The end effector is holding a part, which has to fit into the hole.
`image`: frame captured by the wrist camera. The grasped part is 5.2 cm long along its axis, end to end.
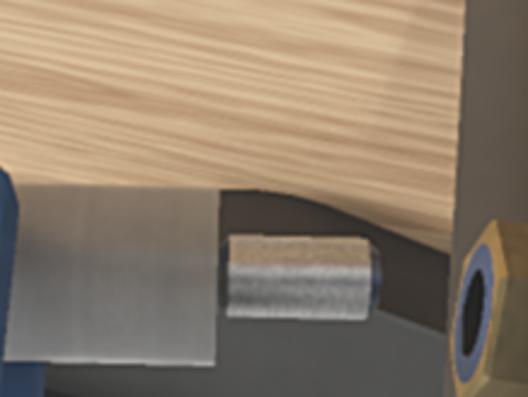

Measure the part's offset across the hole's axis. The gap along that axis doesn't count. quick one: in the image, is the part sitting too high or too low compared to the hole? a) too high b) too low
a

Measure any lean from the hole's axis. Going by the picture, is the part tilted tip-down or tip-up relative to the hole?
tip-up
